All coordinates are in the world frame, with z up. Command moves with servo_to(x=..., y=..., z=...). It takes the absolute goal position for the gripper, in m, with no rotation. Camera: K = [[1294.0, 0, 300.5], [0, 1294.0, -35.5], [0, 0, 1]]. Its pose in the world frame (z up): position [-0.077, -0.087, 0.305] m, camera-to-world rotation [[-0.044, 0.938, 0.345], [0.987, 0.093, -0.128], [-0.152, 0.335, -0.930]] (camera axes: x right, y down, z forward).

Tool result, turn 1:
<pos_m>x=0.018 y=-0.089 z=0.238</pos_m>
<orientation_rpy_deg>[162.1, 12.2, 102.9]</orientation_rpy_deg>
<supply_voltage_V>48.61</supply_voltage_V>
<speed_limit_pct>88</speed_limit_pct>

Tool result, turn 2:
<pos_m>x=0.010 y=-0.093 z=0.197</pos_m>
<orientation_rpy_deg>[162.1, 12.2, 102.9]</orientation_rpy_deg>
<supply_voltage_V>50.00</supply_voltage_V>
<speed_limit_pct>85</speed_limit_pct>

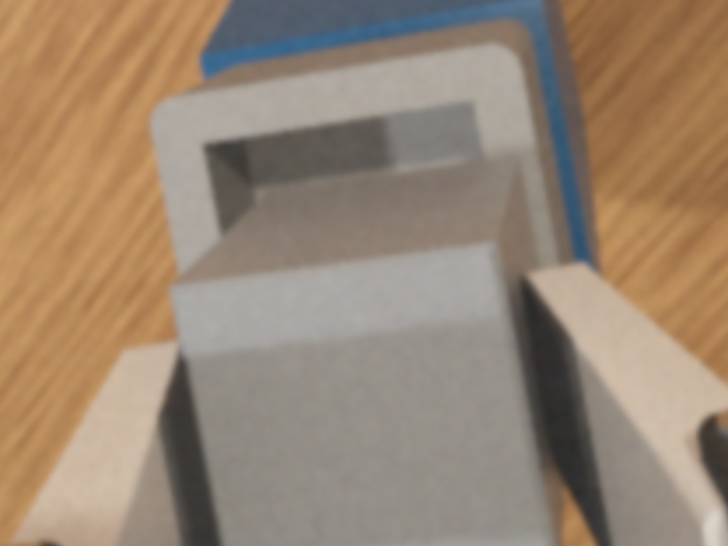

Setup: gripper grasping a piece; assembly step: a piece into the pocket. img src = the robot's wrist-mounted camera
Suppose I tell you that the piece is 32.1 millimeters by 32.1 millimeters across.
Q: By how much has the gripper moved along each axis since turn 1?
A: x=-0.008 y=-0.004 z=-0.041
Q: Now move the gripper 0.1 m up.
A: servo_to(x=0.010, y=-0.093, z=0.297)
